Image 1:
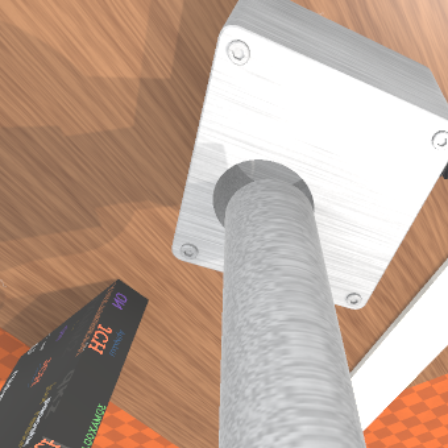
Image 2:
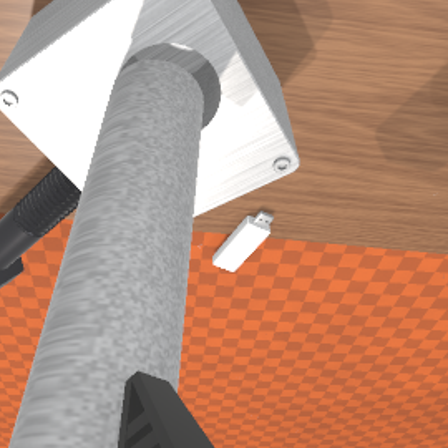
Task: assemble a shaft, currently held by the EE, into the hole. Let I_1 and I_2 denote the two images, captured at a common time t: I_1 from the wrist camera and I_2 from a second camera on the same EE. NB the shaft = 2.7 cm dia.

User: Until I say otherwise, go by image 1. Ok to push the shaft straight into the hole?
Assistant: No. Swing the shaft's tail end 7° left and 2° away from the camera, pivoting on its tip. Move the shaft 2.2 mm left and 2.0 mm toward the camera. Then slide it straight in.
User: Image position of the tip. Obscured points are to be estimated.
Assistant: (270, 216)
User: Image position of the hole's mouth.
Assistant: (264, 206)
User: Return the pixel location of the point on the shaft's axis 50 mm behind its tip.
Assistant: (280, 325)
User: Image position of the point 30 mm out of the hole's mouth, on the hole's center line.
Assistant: (254, 264)
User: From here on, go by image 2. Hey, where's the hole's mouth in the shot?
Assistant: (168, 95)
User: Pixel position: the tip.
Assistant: (157, 98)
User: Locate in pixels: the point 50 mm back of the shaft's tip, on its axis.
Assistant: (133, 229)
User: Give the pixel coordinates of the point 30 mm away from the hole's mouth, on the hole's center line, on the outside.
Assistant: (164, 155)
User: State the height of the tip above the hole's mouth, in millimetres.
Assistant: 1.6 mm
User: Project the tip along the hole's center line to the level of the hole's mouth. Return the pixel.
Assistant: (158, 95)
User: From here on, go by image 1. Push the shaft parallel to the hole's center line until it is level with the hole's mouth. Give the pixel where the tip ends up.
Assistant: (270, 213)
